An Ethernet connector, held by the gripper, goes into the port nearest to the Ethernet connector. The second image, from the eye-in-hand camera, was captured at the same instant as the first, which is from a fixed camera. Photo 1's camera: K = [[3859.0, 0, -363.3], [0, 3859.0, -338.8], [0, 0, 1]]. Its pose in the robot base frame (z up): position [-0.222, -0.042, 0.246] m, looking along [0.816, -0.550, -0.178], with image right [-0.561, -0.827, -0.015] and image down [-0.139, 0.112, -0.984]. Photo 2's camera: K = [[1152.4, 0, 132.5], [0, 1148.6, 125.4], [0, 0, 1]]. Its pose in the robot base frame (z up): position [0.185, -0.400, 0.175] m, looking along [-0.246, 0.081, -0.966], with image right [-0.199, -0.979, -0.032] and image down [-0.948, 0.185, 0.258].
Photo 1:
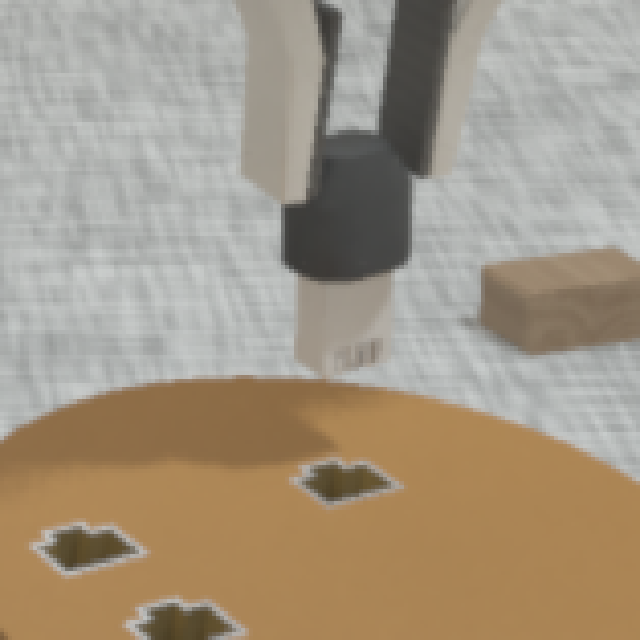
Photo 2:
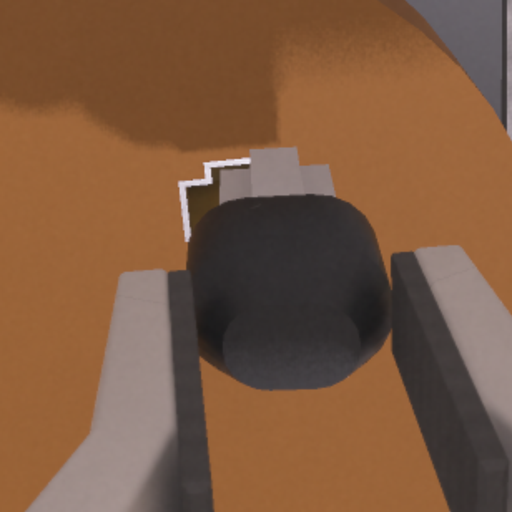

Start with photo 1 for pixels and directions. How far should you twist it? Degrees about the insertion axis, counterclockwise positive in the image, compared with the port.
+2
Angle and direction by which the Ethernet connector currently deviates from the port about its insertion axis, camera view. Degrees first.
2° clockwise
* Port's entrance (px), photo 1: (346, 483)
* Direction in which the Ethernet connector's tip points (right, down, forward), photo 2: [0.08, -0.34, 0.94]
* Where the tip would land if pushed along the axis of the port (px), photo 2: (264, 143)
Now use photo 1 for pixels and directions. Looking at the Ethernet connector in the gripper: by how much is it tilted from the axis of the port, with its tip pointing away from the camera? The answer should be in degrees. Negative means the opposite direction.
0
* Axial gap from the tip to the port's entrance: 13.9 mm
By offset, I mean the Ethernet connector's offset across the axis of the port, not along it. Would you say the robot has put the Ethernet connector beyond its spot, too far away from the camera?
Yes
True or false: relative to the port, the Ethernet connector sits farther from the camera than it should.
True
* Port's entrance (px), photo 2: (236, 206)
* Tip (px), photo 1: (342, 361)
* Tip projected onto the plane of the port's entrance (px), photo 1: (332, 451)
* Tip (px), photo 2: (275, 194)
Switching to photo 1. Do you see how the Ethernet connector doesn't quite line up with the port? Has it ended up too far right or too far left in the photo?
It's ended up too far left.
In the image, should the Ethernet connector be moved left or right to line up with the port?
Right
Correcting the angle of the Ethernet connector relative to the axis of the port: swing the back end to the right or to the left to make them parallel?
Right
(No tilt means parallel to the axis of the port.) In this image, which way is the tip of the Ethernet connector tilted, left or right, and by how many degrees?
Right, 5 degrees
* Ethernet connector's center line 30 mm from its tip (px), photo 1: (348, 158)
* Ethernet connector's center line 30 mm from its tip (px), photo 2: (289, 333)
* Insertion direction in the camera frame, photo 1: [-0.05, 0.95, 0.29]
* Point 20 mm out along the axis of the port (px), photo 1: (362, 351)
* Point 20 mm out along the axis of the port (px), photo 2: (248, 290)
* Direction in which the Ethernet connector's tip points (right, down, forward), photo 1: [0.02, 0.96, 0.27]
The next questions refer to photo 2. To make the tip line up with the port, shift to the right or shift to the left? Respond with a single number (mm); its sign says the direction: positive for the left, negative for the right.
4.7
